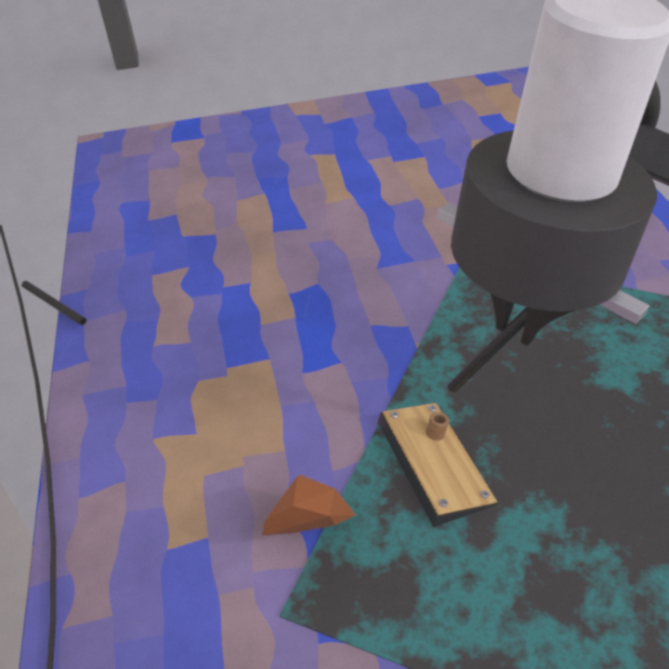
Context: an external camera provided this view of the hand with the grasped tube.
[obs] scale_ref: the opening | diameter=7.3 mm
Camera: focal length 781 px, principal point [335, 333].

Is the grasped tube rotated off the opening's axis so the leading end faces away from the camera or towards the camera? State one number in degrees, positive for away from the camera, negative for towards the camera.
6

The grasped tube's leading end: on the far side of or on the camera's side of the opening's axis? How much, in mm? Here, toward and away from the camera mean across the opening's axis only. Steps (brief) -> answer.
Leading end at [452, 387], opening at [439, 418]
Gap along the axis ≈ 22.4 mm
Pushed straight in, it lands at [444, 415]
Its miss has a component of 4.3 px away from the camera
Scale that way ≈ 1.12 px/mm
Offset = 4.3 / 1.12 = 3.8 mm
Answer: Far side, 3.8 mm

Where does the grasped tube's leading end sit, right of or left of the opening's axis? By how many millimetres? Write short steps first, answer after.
Leading end at [452, 387], opening at [439, 418]
Gap along the axis ≈ 22.4 mm
Pushed straight in, it lands at [444, 415]
Its miss has a component of 3.2 px right
Scale that way ≈ 1.68 px/mm
Offset = 3.2 / 1.68 = 1.9 mm
Answer: Right, 1.9 mm

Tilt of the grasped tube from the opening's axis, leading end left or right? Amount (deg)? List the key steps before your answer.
Leading end at [452, 387]
50 mm back along its center line: [501, 339]
If it were straight, that would be at [472, 320]
The difference has a component of 32.5 px right
At about 1.87 px/mm, that's 32.5 / 1.87 = 17.4 mm
Its tail end leans asin(17.4 / 50) = 20° that way, so its leading end points left
Answer: Left, 20°

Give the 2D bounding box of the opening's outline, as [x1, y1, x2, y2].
[433, 414, 445, 422]

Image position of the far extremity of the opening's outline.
[440, 414]

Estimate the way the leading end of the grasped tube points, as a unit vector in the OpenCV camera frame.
[-0.42, 0.57, 0.71]

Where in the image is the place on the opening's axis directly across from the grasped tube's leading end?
[447, 391]
